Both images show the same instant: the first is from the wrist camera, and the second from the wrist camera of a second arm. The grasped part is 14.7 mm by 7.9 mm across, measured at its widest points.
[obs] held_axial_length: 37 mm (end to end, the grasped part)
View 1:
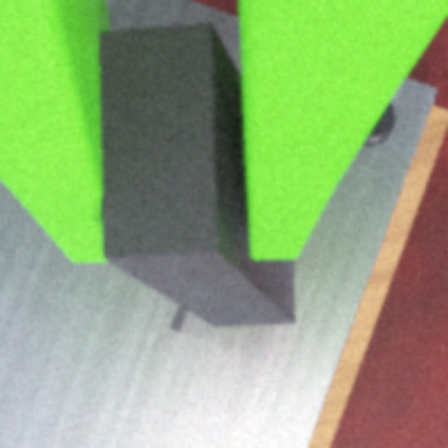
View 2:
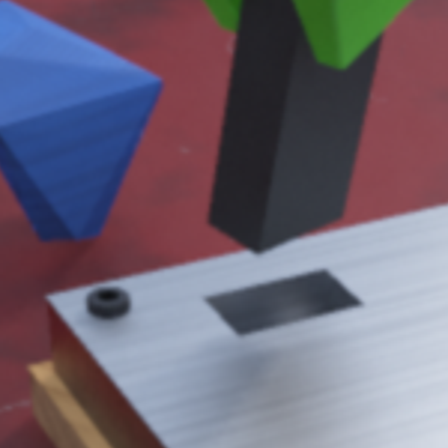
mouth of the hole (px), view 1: (240, 269)
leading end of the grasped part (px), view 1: (253, 248)
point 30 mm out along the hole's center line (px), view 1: (225, 178)
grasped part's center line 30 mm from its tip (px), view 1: (180, 169)
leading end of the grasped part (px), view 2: (275, 221)
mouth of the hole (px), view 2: (283, 301)
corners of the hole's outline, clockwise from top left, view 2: (201, 297), (325, 268), (365, 305), (238, 336)
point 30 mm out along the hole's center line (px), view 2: (288, 49)
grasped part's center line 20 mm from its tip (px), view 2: (307, 55)
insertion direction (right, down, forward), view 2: [-0.03, 0.77, 0.64]
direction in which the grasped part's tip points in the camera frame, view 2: [-0.18, 0.72, 0.67]
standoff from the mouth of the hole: 10 mm
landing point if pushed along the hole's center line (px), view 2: (274, 295)
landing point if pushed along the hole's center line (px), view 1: (256, 271)
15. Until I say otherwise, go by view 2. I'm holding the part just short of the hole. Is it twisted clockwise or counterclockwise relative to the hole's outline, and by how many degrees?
Counterclockwise, 21 degrees.
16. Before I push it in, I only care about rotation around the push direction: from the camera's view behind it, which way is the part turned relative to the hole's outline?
Counterclockwise
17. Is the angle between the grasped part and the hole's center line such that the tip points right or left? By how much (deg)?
left, 9°
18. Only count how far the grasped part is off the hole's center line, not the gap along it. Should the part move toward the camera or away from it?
toward
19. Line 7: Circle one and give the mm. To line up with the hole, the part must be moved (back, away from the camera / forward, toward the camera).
Forward, toward the camera, 1 mm
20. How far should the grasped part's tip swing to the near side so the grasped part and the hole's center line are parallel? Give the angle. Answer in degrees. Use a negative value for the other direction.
3
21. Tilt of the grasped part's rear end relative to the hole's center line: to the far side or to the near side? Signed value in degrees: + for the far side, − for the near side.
-3
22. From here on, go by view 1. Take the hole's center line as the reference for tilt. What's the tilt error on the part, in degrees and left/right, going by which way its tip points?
8° right
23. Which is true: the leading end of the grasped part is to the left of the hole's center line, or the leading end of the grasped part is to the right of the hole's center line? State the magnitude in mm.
right, 2 mm
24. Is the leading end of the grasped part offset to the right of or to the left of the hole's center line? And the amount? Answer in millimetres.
right, 2 mm
